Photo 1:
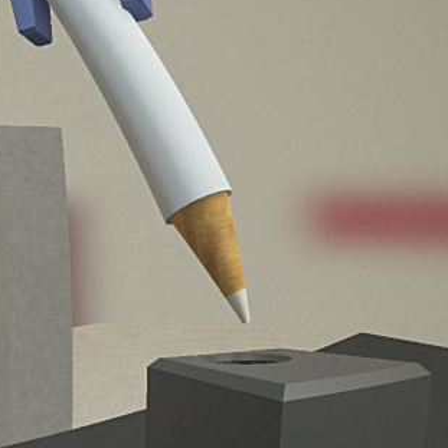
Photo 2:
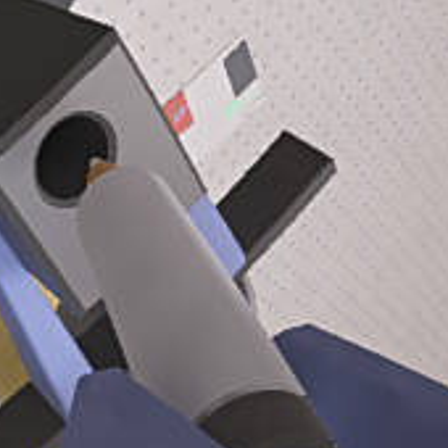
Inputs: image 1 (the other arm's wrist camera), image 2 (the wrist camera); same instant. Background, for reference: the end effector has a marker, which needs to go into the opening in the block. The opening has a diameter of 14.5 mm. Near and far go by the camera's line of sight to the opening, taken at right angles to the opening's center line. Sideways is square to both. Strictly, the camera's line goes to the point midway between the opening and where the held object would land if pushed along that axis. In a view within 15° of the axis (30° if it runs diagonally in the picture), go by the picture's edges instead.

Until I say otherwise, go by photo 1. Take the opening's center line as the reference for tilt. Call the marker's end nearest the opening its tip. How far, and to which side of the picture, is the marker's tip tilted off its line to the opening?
21° to the right

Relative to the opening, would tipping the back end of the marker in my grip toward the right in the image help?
Yes

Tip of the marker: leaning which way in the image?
Right

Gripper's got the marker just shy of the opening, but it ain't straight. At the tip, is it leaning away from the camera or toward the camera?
Toward

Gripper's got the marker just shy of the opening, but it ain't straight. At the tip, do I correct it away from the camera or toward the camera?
Away

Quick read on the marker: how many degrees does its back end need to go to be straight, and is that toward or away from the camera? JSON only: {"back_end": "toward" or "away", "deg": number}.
{"back_end": "toward", "deg": 2}

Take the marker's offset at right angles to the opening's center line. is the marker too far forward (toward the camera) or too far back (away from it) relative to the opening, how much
too far back, 2 mm

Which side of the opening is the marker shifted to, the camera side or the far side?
The far side, 2 mm.
